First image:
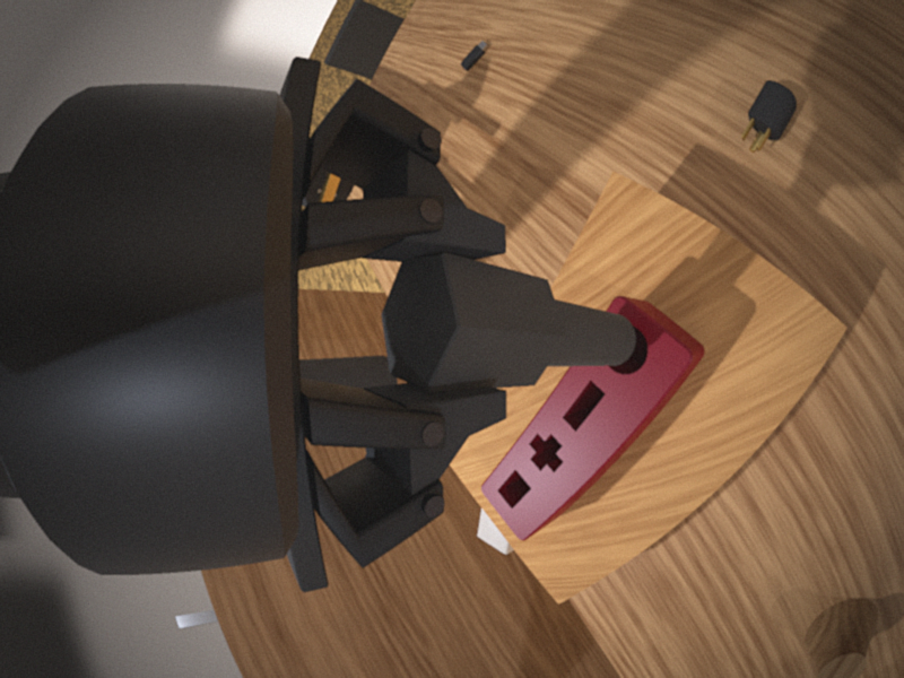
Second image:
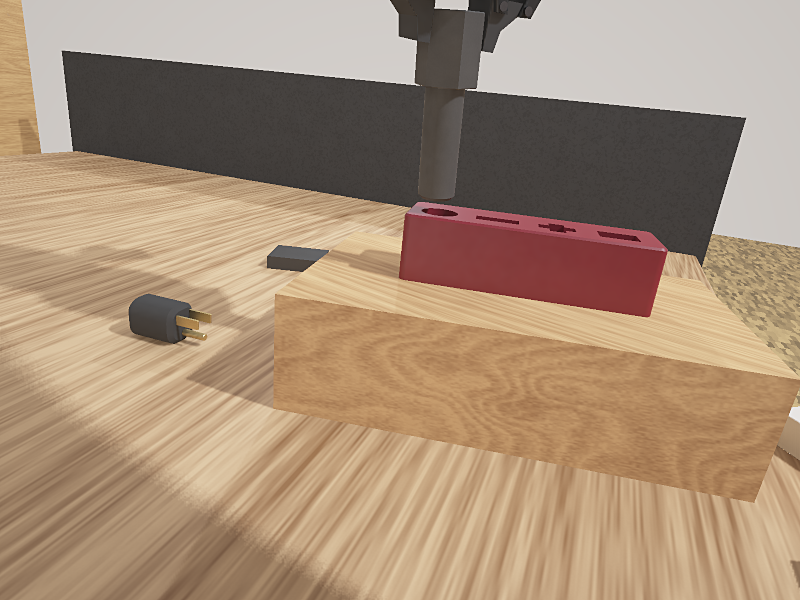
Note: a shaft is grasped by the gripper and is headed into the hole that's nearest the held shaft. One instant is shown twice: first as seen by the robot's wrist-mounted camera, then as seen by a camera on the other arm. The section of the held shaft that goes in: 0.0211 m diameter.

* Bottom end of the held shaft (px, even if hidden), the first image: [614, 339]
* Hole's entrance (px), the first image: [624, 349]
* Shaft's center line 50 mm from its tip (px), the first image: [541, 331]
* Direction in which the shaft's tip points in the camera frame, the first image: [0.79, 0.05, 0.61]
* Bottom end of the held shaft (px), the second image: [435, 197]
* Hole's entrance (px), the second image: [439, 212]
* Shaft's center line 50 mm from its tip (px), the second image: [443, 105]
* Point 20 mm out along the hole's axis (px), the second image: [443, 177]
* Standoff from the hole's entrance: 9 mm
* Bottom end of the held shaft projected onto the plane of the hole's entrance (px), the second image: [434, 212]
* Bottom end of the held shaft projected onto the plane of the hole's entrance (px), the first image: [622, 339]
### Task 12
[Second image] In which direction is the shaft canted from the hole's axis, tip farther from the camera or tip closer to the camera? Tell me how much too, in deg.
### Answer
Farther, 6°
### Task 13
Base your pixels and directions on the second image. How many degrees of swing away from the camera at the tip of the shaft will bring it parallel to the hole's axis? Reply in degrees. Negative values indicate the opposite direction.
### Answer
-6
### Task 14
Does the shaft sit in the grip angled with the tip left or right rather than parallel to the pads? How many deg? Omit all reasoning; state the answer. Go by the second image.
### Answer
Right, 5°
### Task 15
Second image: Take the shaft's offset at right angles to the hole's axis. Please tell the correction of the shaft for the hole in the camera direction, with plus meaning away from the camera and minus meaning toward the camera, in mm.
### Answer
+3 mm
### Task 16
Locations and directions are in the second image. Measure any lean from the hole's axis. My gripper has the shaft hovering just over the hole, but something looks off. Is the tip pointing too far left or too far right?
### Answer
Too far right.
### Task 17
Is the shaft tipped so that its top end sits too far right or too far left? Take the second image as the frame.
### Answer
left
